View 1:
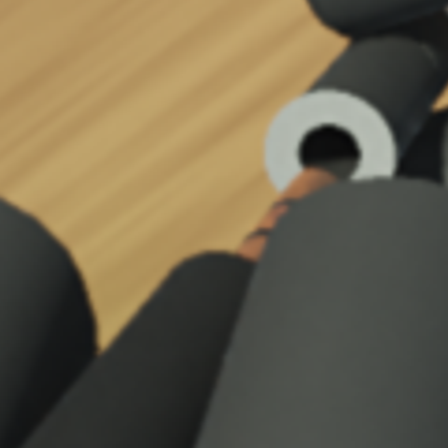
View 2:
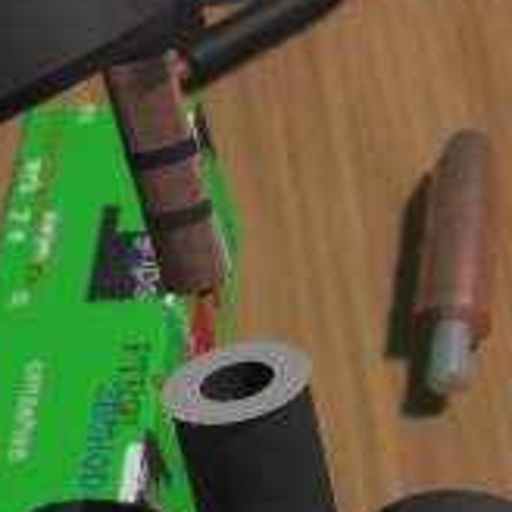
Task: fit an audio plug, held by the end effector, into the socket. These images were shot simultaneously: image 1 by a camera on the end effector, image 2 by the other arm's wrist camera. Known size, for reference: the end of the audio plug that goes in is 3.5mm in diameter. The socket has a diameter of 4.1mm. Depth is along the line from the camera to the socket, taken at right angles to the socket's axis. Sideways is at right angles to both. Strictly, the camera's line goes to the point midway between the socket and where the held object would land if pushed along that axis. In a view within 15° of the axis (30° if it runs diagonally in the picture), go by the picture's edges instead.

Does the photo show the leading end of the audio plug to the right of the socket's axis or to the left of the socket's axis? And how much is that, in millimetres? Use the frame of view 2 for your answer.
0.8 mm left
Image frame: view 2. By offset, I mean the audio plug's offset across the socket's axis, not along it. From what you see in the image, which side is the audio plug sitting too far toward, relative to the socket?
The left
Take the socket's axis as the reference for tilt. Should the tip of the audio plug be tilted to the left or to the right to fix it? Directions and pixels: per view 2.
The tip should be tilted to the left.
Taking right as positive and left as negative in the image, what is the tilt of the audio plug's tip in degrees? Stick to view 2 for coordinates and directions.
2°
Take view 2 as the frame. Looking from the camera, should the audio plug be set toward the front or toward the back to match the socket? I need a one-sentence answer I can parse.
It should be set toward the back.
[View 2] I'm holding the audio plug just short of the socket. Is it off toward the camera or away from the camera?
It's off toward the camera.
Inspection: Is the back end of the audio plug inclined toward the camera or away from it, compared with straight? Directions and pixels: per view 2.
The back end is inclined 9° away from the camera.
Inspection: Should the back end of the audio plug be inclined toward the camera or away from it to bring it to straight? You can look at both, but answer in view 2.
The back end should be inclined 9° toward the camera.
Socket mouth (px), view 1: [329, 154]
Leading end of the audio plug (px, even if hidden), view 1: [319, 191]
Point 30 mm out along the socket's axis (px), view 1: [170, 356]
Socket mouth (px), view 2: [237, 381]
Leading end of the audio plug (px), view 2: [199, 289]
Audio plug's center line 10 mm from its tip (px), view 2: [151, 117]
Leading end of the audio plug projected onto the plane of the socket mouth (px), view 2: [225, 393]
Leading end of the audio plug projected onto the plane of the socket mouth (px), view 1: [348, 153]
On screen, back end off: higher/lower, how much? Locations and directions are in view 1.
Lower, 8°
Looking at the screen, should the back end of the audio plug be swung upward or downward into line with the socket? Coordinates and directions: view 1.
upward
